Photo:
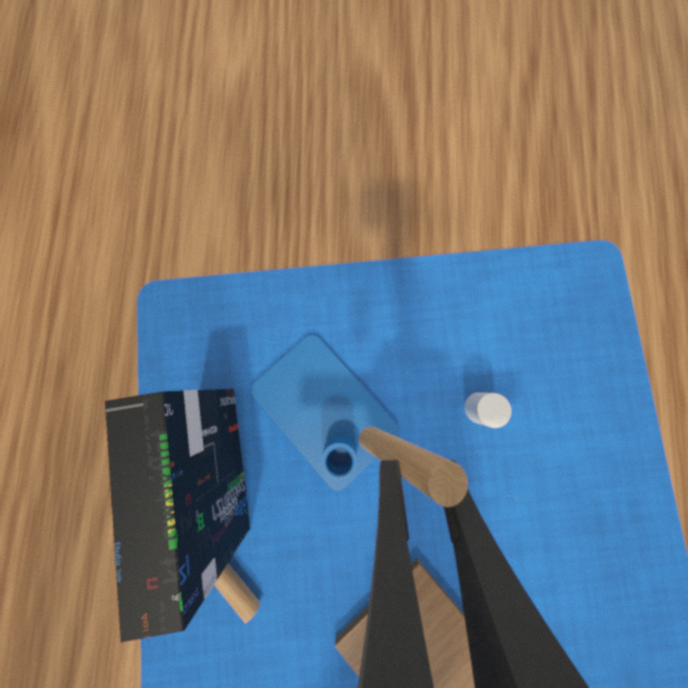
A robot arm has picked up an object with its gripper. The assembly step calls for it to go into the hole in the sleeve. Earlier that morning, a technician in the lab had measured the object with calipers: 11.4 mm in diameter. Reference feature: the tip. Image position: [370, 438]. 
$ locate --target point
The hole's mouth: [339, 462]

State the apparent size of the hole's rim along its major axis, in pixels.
27 px
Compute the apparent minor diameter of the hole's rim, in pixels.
26 px
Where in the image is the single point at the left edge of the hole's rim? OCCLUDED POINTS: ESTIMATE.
[326, 462]
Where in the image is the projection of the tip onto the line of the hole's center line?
[338, 474]
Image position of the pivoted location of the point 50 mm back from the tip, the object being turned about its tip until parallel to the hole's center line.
[383, 464]
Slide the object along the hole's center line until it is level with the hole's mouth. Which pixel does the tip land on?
[367, 431]
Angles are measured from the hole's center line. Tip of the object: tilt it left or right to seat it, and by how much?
Right by 12°
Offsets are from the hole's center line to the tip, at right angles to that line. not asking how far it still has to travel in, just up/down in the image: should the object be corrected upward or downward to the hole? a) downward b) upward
a
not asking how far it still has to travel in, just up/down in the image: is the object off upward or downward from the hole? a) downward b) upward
b
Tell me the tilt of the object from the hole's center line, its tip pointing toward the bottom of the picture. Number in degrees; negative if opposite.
0
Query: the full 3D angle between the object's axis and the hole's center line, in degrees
12°
